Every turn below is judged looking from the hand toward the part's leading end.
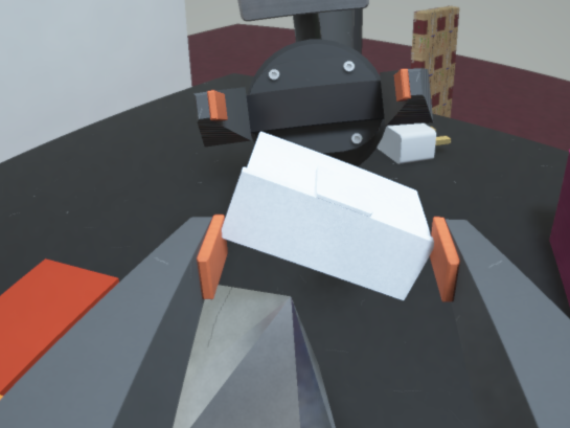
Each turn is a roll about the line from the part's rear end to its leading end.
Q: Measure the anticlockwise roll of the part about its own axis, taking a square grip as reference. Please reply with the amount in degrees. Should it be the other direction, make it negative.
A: -22
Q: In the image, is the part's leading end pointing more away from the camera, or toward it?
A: away
